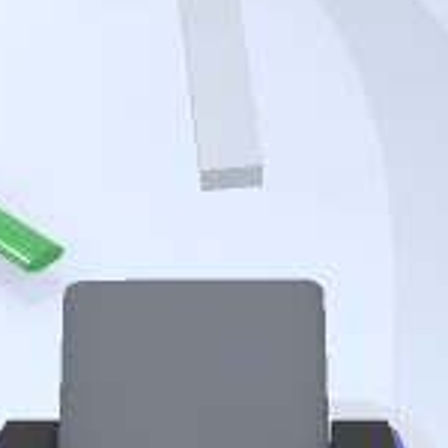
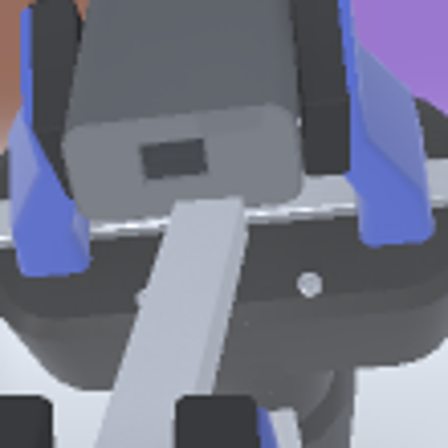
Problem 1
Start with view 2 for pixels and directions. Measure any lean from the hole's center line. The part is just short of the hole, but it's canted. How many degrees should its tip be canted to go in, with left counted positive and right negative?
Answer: +7°
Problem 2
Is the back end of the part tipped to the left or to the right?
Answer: left
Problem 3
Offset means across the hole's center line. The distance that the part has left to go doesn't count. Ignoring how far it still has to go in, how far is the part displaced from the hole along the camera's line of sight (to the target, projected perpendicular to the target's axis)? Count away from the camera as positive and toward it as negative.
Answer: -4.4 mm
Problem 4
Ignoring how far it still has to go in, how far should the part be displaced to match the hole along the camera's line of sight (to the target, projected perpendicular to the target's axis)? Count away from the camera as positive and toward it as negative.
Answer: +4.4 mm
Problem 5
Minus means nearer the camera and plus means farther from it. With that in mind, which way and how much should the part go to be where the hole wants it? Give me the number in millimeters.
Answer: +4.4 mm
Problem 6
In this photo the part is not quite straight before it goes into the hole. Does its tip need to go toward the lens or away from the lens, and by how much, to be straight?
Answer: Toward the lens, 6°
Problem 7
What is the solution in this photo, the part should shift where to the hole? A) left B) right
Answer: A
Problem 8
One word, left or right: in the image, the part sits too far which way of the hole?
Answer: right
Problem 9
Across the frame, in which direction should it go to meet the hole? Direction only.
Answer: left
